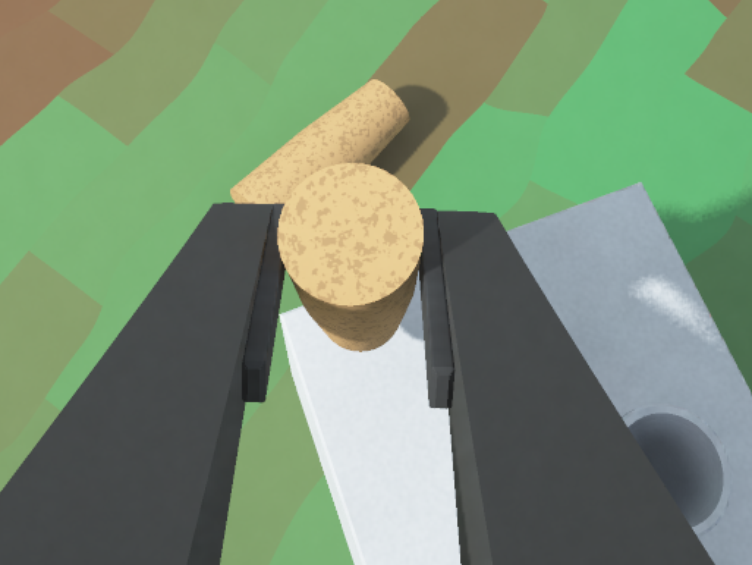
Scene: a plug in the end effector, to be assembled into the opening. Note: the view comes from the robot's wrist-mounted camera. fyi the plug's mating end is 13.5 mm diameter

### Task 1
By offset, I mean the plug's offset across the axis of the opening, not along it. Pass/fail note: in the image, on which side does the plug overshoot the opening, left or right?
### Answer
Left

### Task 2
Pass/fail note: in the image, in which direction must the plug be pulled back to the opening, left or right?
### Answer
Right

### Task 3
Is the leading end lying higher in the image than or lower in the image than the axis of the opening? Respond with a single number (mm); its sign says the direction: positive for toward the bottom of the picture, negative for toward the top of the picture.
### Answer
-17.7

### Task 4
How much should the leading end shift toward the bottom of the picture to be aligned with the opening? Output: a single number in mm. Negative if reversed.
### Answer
17.7

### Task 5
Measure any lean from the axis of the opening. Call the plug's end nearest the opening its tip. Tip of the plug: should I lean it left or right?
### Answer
Left.

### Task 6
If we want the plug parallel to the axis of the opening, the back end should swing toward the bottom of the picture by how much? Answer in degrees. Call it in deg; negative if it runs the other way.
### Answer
-1
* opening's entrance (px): (669, 470)
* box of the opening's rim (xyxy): [615, 413, 723, 530]
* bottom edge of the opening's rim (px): (676, 530)
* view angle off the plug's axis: 13°
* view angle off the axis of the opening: 17°
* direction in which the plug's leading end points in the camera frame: [0.01, 0.45, 0.89]

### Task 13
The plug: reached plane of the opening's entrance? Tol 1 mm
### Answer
no
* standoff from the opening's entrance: 10.3 mm
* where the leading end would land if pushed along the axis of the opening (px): (359, 327)
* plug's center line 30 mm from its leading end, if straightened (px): (366, 234)
